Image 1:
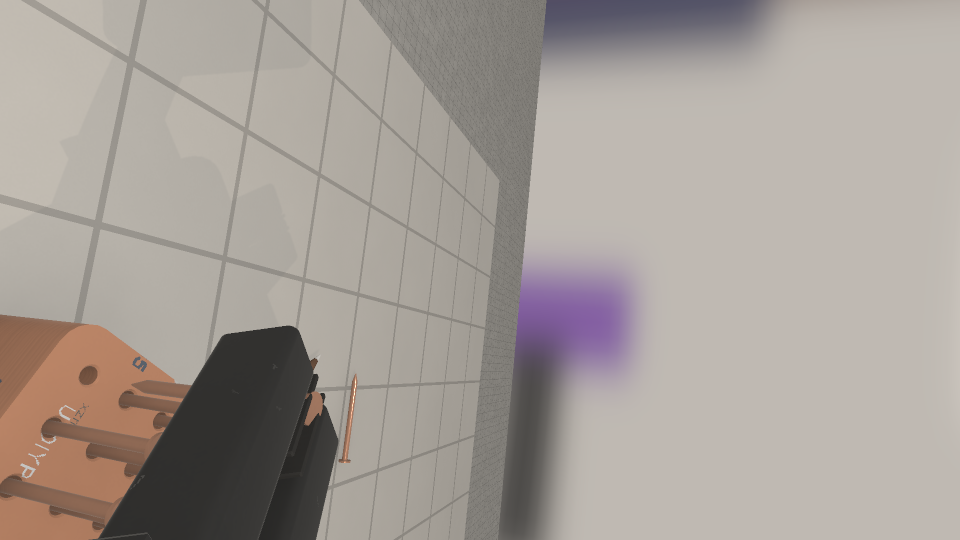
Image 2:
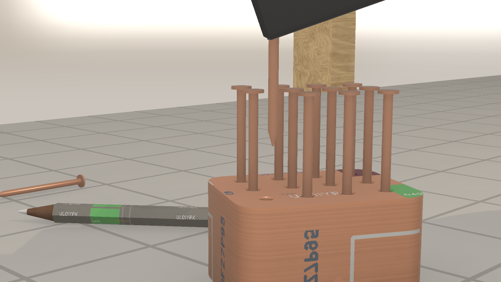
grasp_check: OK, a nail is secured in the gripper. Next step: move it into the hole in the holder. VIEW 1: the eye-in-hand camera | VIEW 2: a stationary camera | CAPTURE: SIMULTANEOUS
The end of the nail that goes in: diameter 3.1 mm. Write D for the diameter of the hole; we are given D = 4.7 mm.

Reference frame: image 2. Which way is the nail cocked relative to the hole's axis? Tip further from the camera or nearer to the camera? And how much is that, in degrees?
Further, 1.2 deg

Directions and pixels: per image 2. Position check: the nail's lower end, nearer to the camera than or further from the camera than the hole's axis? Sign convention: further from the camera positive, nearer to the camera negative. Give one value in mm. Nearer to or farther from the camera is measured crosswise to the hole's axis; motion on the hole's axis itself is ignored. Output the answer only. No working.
-2

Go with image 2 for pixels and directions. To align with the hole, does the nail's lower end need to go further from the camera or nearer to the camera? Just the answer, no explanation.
Further
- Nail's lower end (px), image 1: (132, 384)
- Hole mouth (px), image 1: (90, 375)
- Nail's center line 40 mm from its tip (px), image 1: (273, 403)
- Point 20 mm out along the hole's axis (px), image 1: (151, 385)
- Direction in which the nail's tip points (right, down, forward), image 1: [-0.95, -0.03, 0.32]
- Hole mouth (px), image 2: (266, 198)
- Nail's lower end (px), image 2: (272, 146)
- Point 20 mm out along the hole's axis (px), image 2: (266, 134)
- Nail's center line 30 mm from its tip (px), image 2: (273, 47)
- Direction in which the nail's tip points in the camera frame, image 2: [0.00, 0.98, 0.18]
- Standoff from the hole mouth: 17 mm
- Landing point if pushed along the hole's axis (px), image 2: (272, 199)
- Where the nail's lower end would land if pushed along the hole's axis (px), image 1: (80, 376)

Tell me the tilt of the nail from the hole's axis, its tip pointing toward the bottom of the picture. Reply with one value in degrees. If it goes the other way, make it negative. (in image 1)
0.7
